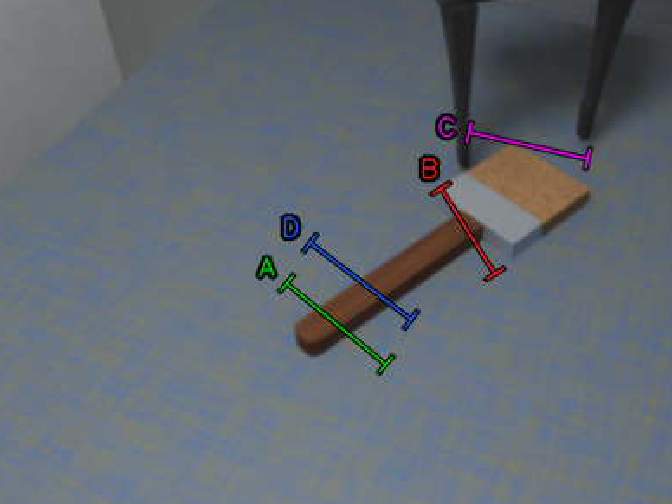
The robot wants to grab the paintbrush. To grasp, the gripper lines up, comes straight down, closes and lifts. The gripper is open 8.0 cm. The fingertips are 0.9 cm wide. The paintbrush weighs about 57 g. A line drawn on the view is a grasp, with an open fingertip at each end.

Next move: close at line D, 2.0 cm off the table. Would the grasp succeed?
No.
